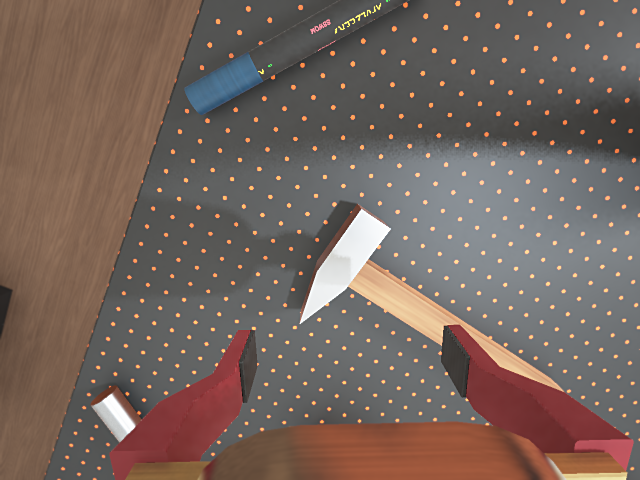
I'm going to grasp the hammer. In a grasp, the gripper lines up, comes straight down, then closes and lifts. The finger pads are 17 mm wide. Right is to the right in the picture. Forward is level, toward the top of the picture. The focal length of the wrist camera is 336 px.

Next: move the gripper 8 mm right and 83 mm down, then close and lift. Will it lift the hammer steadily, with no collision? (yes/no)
yes
